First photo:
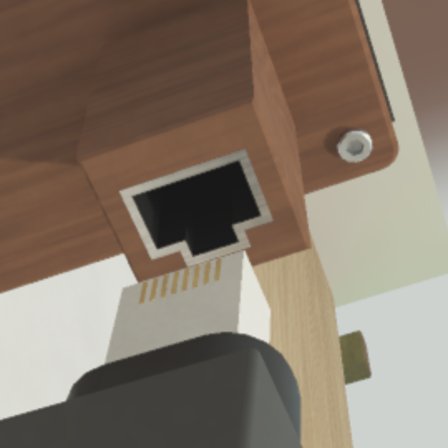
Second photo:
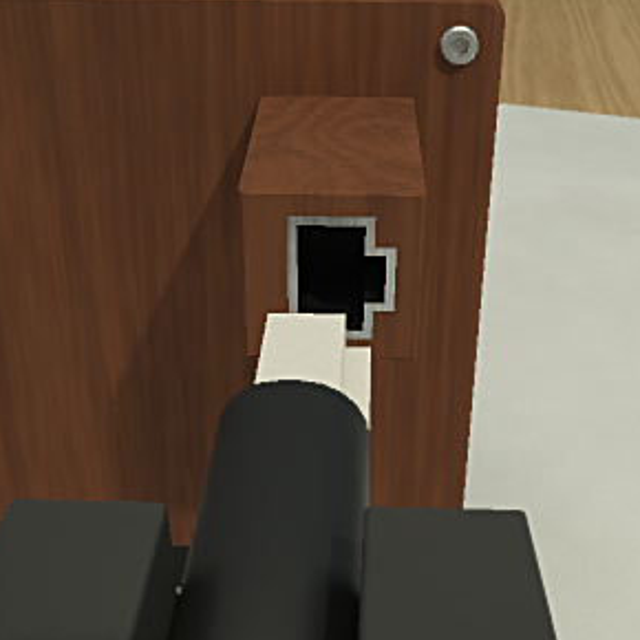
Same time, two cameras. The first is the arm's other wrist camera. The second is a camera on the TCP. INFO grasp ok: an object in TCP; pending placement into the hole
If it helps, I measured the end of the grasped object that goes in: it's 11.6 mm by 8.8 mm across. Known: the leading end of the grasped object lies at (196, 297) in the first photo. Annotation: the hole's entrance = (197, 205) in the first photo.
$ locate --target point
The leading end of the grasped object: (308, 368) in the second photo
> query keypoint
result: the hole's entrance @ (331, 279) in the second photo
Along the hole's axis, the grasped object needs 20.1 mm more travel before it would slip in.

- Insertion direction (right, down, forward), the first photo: [-0.01, -0.58, 0.82]

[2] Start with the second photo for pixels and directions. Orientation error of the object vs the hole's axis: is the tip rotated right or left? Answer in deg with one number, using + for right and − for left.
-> 1.5

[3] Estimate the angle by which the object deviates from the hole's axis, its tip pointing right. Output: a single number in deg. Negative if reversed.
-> 1.5
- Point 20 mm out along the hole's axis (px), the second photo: (326, 377)
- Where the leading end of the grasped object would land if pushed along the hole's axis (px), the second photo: (316, 271)
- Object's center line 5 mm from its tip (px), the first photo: (192, 329)

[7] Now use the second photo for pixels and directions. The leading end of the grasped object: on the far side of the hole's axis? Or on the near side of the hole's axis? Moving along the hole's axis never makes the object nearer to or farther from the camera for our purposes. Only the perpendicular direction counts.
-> Near side

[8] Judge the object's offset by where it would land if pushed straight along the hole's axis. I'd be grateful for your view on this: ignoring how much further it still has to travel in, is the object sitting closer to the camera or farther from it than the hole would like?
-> closer
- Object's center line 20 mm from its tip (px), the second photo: (290, 517)

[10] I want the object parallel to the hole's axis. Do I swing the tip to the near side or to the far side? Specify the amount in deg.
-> 3.1° to the far side

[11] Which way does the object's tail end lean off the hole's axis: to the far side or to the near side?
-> Far side

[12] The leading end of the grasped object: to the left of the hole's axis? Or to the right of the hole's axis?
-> Left
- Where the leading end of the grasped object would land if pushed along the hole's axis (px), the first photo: (199, 190)
